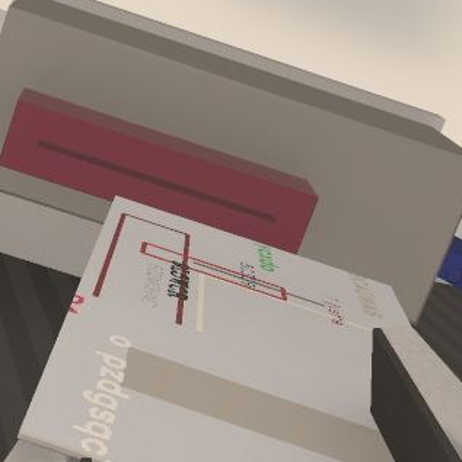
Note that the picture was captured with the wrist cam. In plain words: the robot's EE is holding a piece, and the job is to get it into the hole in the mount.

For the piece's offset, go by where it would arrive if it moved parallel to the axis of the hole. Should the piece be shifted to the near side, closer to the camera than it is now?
Yes

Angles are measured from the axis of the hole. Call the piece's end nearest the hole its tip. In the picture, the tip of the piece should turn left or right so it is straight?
left

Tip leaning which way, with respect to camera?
Away from the camera.

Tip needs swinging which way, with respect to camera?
Toward the camera.

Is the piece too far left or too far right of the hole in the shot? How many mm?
Right, 15.1 mm

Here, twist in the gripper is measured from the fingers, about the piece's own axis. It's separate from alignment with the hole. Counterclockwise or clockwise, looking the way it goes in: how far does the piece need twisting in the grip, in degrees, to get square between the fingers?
counterclockwise, 19 degrees

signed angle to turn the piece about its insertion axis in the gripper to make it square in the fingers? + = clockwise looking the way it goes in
-19°

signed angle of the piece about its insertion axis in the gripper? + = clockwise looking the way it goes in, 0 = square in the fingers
+19°
